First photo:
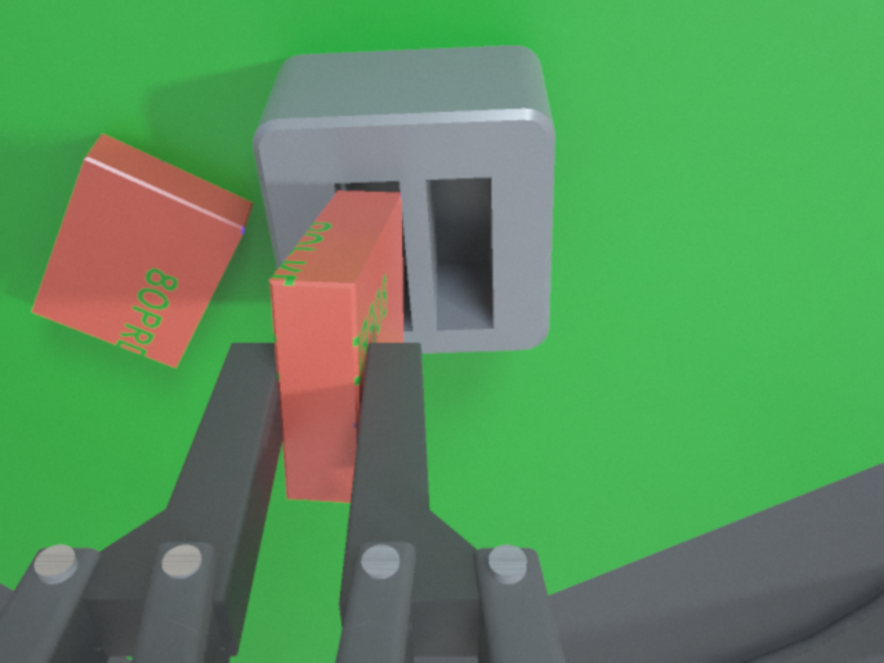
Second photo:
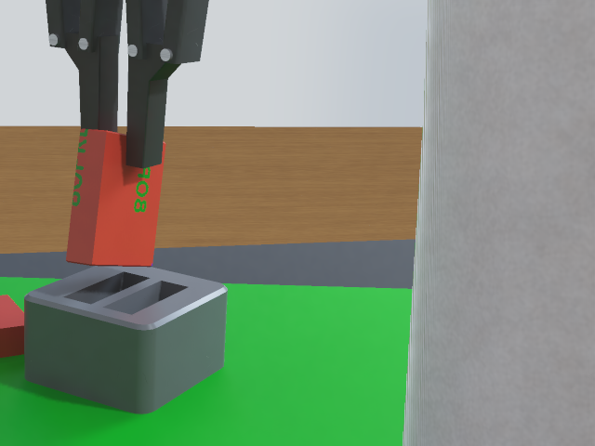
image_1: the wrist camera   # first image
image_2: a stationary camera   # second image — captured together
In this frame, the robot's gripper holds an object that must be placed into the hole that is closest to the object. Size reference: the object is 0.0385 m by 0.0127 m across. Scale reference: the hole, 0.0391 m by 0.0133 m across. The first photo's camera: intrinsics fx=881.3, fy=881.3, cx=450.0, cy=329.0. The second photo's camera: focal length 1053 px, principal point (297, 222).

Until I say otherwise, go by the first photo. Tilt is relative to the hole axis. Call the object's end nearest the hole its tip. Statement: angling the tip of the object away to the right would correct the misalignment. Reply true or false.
false
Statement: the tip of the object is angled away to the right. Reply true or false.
true
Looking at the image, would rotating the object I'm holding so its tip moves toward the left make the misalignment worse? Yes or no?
No
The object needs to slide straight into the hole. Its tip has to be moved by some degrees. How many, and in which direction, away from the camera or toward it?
14 degrees, toward the camera.
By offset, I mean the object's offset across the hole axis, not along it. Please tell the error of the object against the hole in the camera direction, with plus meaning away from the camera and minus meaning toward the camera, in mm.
-1.2 mm
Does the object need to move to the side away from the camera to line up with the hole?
Yes
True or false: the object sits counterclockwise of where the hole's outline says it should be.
False.
